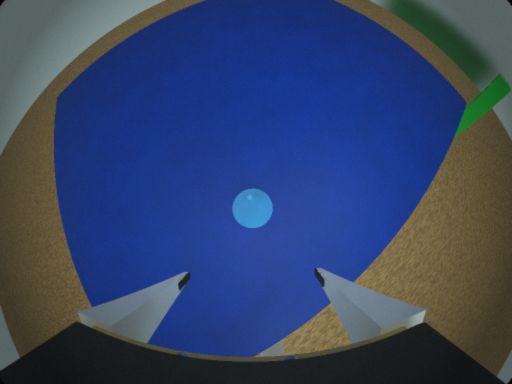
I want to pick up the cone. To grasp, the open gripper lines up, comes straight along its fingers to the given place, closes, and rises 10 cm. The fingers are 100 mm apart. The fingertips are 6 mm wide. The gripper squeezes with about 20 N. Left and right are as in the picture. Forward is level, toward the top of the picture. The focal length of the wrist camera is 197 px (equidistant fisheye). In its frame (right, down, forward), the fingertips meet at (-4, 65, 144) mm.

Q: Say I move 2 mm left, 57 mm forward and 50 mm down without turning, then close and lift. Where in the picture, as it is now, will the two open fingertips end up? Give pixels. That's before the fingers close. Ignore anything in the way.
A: (206, 216) and (298, 212)

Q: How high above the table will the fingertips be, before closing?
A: 25 mm

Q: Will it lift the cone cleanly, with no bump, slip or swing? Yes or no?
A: No
